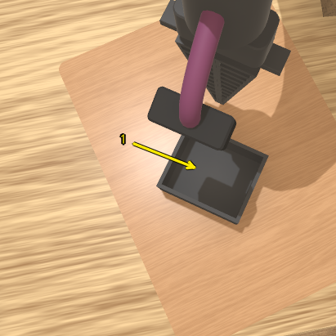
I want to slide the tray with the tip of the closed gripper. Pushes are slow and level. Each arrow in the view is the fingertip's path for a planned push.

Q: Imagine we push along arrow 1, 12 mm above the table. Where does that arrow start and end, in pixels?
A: From [133, 143] to [194, 167]

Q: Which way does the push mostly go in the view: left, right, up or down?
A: right

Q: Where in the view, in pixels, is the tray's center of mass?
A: [213, 174]

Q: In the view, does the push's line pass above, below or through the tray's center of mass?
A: Through it

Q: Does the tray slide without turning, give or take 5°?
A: Yes
